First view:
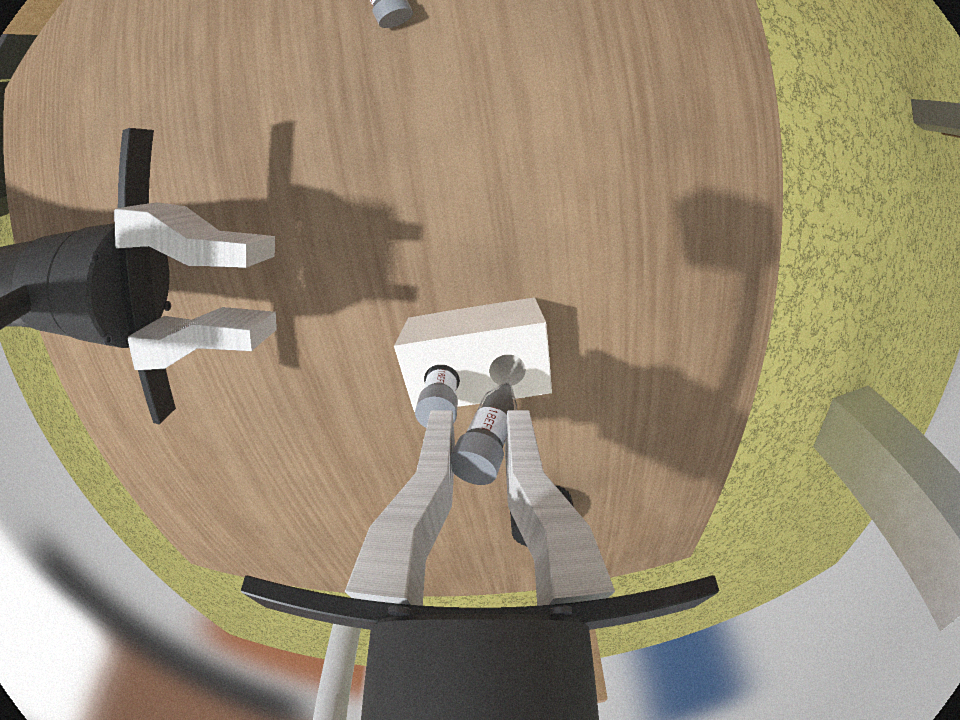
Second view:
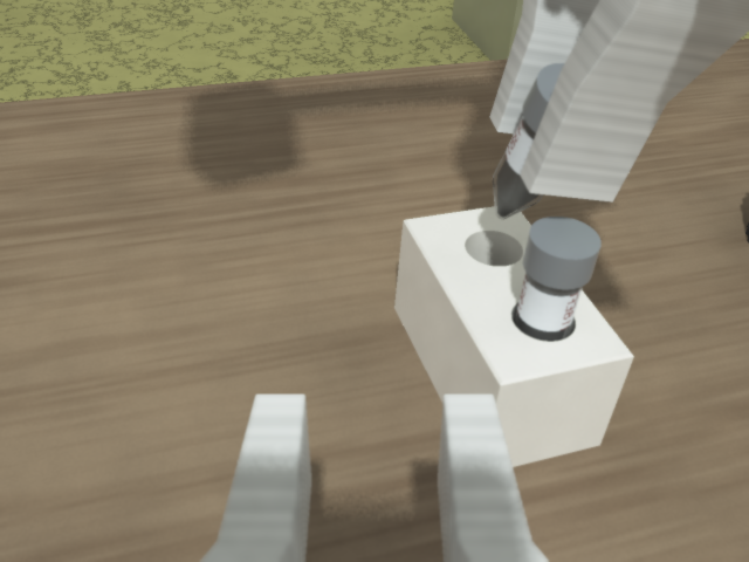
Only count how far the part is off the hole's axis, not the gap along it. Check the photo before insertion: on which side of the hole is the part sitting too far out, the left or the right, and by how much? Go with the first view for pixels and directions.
The left, 0.7 mm

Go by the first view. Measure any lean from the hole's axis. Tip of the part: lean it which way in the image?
Left

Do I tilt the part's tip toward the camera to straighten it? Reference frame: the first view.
No.

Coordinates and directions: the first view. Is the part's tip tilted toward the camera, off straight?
Yes.

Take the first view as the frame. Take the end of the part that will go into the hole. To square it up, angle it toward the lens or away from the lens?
Away from the lens
